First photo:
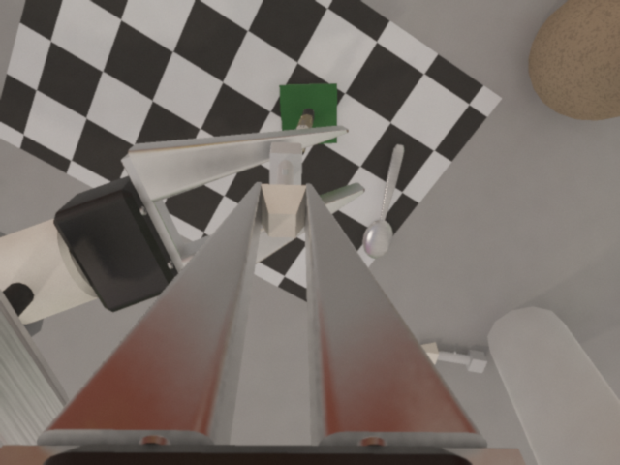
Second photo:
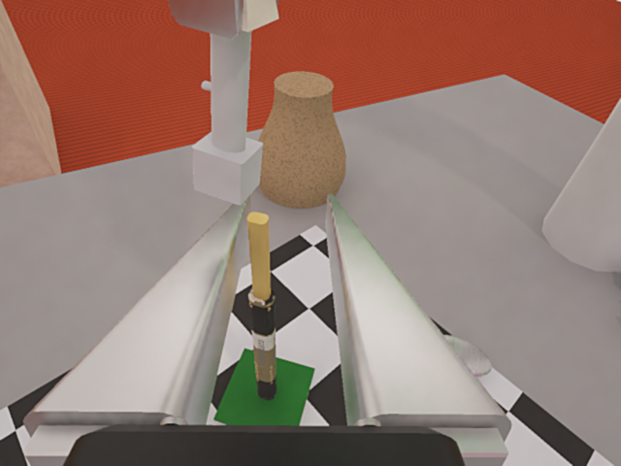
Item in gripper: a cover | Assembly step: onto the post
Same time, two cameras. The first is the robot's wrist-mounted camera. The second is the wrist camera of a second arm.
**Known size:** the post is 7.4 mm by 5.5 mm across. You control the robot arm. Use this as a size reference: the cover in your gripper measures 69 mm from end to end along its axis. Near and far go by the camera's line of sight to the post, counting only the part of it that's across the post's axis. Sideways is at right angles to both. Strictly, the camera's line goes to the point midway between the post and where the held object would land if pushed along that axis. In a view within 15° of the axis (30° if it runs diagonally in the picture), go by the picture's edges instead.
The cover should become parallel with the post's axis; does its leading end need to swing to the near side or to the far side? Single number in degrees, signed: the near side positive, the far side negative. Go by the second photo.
-2.7
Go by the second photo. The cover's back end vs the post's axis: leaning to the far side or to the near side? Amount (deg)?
Far side, 2.7°
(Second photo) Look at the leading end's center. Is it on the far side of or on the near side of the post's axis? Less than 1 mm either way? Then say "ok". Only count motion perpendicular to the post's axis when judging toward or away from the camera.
Far side
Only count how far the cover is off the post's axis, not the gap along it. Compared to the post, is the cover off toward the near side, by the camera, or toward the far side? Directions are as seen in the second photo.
Toward the far side, 4.3 mm.
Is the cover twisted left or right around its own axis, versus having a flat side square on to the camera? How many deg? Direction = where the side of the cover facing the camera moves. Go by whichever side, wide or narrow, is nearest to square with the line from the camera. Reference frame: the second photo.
Left, 27.7°
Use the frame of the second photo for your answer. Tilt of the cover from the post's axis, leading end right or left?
Left
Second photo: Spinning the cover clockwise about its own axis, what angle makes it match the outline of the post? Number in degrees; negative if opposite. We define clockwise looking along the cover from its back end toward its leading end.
-4.3
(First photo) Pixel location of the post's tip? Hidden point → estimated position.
(289, 170)
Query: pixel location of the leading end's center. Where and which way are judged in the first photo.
(286, 158)
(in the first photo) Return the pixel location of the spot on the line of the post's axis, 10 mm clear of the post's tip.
(287, 176)
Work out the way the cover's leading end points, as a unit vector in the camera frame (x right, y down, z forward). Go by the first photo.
[-0.02, -0.50, 0.86]
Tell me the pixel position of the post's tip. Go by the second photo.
(257, 218)
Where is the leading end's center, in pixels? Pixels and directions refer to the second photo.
(227, 186)
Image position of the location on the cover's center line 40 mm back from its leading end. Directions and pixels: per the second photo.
(230, 65)
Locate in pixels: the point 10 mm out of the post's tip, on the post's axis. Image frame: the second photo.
(256, 196)
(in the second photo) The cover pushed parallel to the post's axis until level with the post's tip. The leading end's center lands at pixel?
(230, 211)
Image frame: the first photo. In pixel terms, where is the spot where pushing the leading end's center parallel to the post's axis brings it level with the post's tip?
(288, 152)
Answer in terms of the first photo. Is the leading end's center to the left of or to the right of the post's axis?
Left
